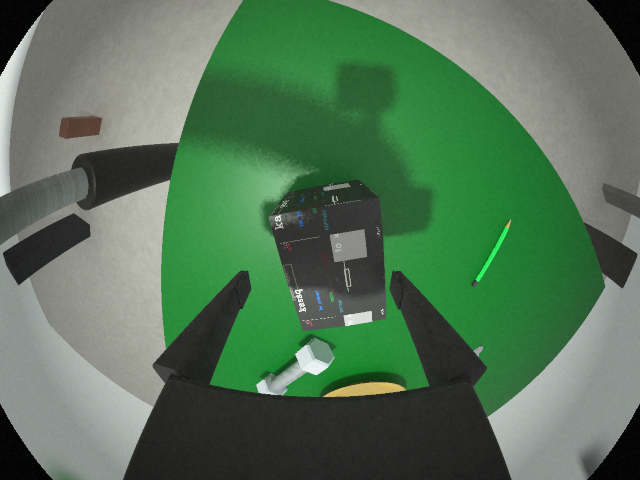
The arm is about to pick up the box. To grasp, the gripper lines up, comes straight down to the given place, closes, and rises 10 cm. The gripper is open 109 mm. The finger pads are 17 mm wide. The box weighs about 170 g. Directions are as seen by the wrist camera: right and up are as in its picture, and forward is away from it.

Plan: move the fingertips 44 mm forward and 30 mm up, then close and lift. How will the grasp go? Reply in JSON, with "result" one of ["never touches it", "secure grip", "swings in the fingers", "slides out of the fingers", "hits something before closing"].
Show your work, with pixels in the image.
Open fingertips: [263, 240] and [377, 240]
Their height above the table: 33 mm
Way in: clear.
The fingers overlap it by 53 mm from their tips.
Width at the pads: 77 mm
Once gripped, the pads press on it about 10° from head-on.
Weight: about 170 g
Center of mass: [333, 250], 7 mm horizontally from the middle of where it's gripped
The pads can hold that.
Answer: {"result": "secure grip"}
